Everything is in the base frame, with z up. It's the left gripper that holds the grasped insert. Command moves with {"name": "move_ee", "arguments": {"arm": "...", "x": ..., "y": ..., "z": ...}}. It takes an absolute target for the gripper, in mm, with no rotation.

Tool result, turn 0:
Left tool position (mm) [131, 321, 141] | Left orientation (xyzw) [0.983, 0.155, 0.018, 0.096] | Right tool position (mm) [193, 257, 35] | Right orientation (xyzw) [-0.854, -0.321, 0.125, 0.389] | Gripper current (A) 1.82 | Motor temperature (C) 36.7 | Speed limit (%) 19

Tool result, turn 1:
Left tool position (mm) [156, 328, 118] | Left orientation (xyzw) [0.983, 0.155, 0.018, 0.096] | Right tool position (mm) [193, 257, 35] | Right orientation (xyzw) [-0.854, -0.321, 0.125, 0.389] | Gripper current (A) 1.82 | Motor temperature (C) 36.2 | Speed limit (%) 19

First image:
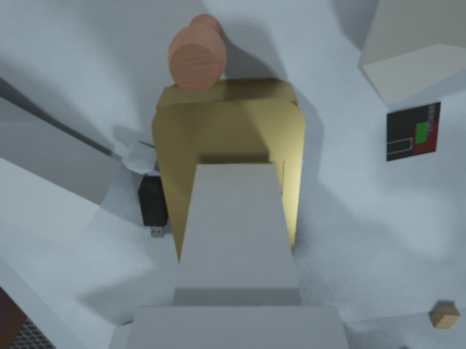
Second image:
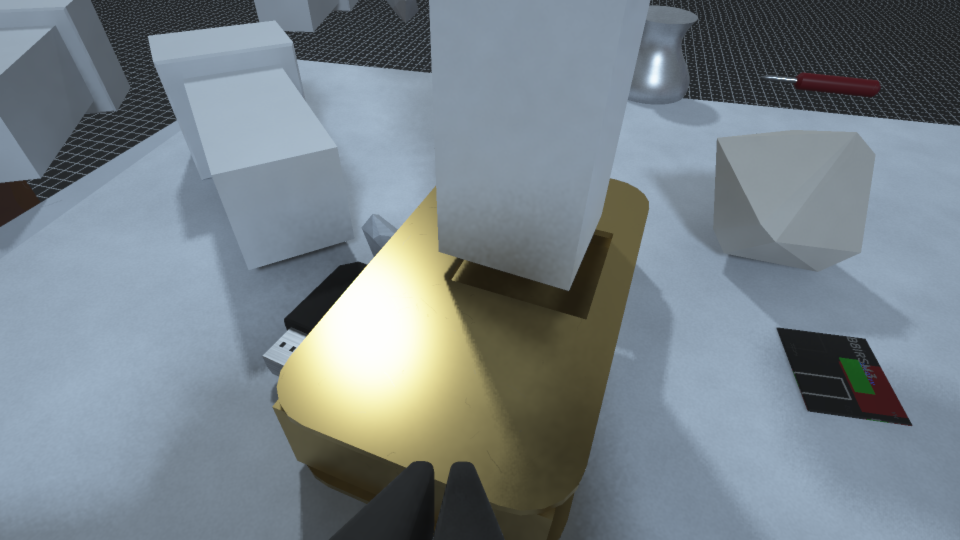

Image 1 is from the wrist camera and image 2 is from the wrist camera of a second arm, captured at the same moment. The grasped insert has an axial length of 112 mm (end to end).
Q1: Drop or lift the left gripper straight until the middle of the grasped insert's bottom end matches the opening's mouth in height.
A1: {"name": "move_ee", "arguments": {"arm": "left", "x": 156, "y": 328, "z": 113}}

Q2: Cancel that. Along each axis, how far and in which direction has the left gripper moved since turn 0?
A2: [25, 7, -23]
